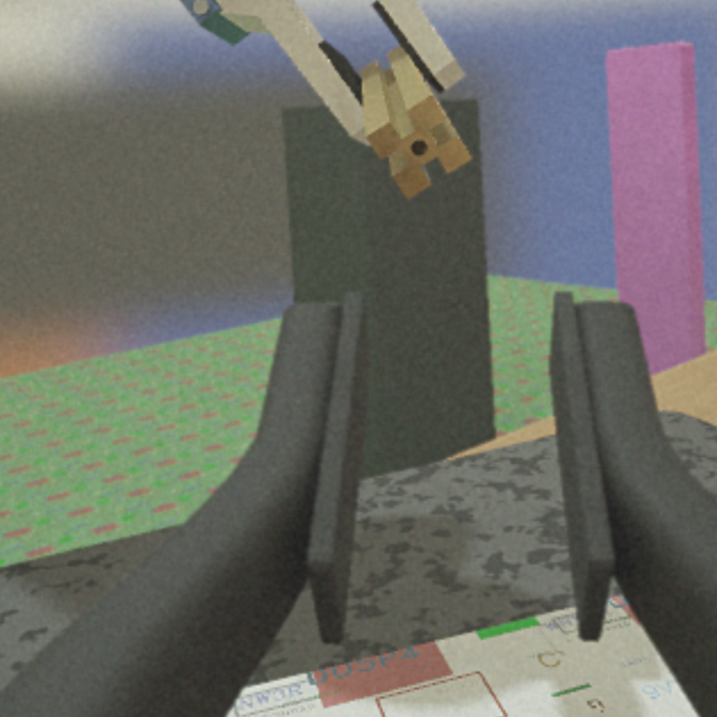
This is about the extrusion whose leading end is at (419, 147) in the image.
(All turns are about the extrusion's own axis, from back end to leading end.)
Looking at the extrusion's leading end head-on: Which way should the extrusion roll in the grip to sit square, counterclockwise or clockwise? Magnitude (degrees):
4 deg counterclockwise

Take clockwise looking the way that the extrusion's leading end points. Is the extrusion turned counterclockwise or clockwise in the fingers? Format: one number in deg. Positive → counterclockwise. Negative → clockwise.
4

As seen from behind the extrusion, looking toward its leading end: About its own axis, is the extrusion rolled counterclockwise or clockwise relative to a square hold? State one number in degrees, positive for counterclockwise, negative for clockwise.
4
